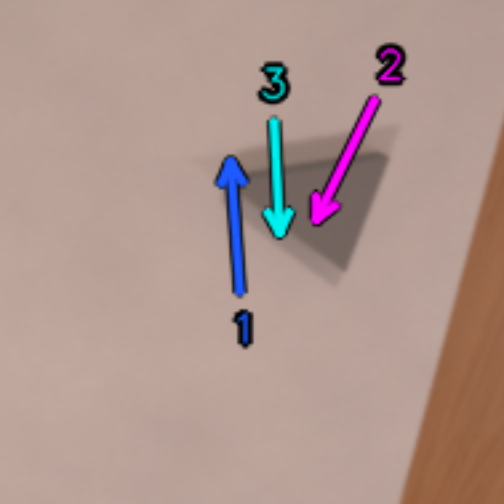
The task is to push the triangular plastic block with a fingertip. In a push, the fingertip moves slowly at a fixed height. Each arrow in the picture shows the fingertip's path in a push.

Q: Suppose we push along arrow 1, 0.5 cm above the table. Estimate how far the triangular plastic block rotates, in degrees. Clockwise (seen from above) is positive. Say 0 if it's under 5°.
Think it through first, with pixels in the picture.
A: The push goes from (240, 291) to (230, 161).
In the picture, it goes mostly up.
The center of mass is at (315, 201).
The push's line passes left of the center of mass.
Pushing up, left of the center of mass, turns it clockwise.
Answer: 21
